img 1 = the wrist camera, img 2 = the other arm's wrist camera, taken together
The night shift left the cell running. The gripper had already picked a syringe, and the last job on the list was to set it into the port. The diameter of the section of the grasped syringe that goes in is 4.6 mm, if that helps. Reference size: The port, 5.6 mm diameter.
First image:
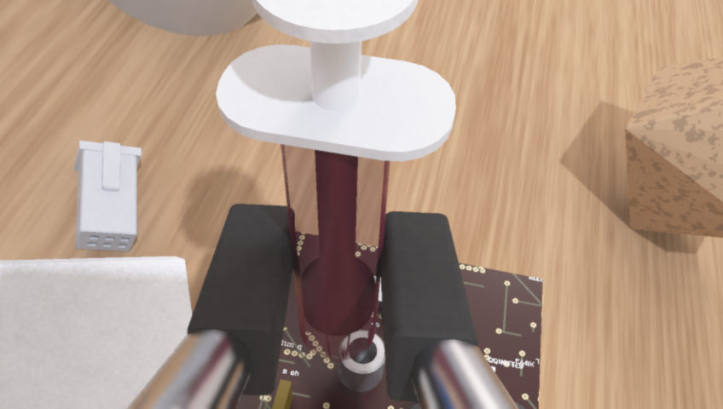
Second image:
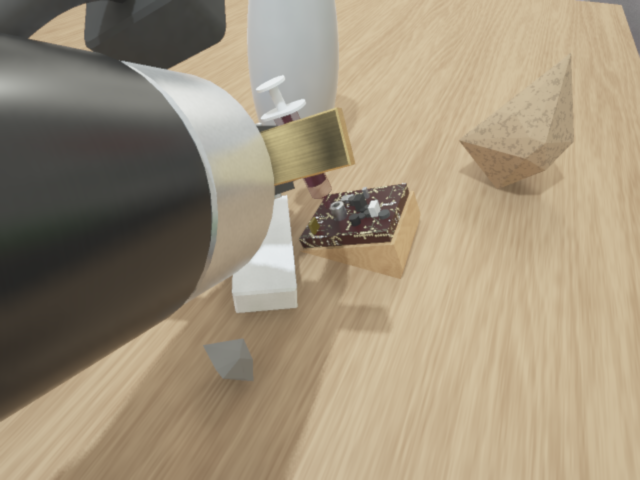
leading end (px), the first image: (338,353)
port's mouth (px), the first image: (362,350)
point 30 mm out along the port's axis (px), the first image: (373,264)
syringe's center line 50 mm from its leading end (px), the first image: (336,182)
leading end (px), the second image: (328,207)
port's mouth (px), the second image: (336,205)
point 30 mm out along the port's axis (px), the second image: (318,162)
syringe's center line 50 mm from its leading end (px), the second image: (294,134)
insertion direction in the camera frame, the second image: [0.37, 0.78, 0.51]
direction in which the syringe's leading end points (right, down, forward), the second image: [0.39, 0.77, 0.50]
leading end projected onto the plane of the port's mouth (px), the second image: (328,207)
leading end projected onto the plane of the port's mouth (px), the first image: (338,353)
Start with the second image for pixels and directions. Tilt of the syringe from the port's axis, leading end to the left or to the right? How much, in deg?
right, 2°
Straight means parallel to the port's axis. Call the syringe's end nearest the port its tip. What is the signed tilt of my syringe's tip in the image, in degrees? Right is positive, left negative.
2°
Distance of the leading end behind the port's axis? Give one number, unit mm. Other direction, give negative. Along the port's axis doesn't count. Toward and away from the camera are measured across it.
1
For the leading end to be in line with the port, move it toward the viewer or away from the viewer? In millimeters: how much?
toward, 1 mm
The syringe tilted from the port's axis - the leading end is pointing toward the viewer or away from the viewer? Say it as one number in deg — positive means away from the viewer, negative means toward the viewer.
-1
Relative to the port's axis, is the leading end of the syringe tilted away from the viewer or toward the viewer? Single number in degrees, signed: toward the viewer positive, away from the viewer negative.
1
